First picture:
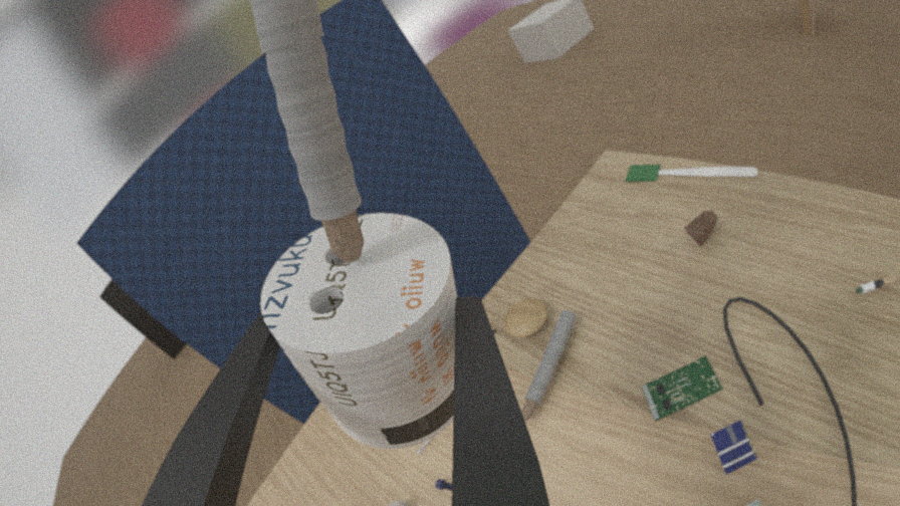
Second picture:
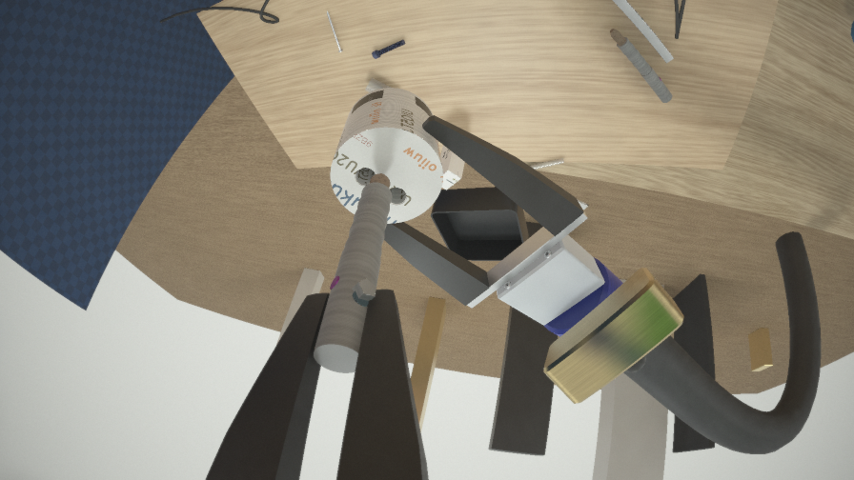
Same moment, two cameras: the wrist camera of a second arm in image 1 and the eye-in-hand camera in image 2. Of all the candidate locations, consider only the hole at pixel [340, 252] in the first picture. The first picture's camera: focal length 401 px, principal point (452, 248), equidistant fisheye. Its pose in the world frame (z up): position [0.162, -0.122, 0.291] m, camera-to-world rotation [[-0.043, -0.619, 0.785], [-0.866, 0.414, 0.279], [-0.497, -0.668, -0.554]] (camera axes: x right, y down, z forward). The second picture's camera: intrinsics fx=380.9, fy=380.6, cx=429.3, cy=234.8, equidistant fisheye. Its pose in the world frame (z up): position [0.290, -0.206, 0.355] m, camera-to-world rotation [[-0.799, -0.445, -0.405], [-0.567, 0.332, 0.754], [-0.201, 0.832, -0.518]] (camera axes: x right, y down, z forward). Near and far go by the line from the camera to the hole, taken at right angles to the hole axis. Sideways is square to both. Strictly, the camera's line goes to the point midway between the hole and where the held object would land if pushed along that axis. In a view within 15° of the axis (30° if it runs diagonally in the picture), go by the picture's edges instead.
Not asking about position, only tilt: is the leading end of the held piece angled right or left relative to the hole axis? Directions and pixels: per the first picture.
left
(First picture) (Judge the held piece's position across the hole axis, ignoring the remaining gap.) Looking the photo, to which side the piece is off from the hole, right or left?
Right
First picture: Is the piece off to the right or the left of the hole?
It's off to the right.
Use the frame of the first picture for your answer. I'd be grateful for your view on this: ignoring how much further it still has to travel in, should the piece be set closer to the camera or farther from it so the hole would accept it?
farther
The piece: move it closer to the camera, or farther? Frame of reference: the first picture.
Farther
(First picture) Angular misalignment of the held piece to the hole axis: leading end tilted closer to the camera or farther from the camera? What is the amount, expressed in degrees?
closer, 4.6°
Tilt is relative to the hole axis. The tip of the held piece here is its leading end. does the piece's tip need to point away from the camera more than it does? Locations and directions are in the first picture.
yes
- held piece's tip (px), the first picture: (351, 257)
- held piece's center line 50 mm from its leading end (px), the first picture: (301, 80)
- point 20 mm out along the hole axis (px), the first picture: (320, 196)
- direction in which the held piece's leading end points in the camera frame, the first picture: [0.12, 0.82, 0.56]
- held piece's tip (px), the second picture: (381, 178)
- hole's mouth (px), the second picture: (365, 177)
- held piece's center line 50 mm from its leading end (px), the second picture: (364, 242)
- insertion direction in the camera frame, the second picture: [-0.05, -0.65, 0.76]
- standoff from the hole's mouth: 2.6 mm
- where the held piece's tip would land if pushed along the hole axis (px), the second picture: (381, 175)
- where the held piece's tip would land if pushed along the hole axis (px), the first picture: (354, 263)
